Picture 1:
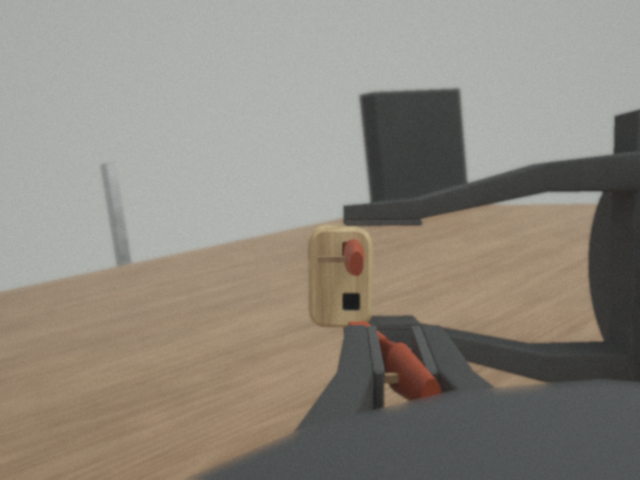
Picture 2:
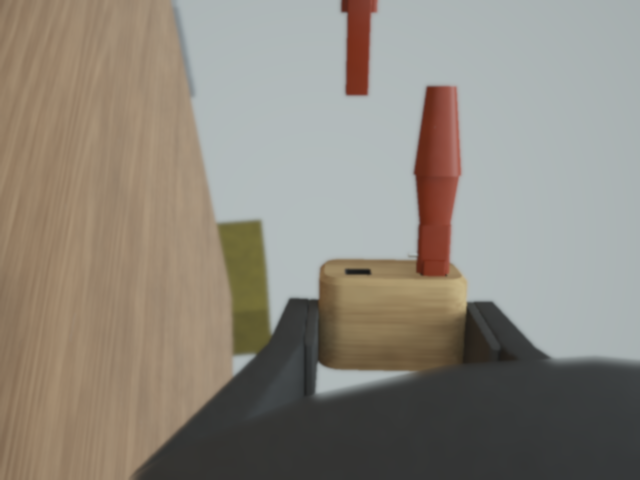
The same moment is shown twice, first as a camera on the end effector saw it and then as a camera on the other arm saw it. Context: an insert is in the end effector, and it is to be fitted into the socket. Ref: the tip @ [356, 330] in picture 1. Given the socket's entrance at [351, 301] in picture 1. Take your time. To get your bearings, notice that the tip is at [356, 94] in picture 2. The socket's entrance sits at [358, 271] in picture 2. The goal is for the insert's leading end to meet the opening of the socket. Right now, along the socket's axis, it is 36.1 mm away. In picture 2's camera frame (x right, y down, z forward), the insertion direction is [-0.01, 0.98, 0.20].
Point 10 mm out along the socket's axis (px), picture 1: [352, 307]
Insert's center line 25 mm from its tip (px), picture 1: [384, 354]
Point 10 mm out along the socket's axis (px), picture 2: [359, 224]
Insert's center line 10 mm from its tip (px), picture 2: [358, 41]
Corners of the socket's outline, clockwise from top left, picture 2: [345, 268], [369, 268], [371, 275], [345, 274]
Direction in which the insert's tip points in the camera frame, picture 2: [-0.01, 0.92, 0.38]
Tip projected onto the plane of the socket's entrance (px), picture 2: [352, 271]
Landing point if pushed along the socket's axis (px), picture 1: [351, 305]
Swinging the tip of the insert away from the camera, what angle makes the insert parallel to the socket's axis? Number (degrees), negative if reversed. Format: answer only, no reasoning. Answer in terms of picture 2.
-11
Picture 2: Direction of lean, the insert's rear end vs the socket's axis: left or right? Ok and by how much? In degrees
0 degrees
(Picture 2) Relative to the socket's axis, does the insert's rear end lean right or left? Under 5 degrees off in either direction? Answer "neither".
neither
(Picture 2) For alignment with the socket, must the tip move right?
Yes
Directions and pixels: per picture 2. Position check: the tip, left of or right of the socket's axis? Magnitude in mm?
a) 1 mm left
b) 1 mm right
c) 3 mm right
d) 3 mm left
a
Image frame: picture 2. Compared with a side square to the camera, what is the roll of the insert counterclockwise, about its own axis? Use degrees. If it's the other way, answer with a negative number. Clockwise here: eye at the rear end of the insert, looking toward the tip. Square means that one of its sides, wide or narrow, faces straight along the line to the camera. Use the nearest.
2
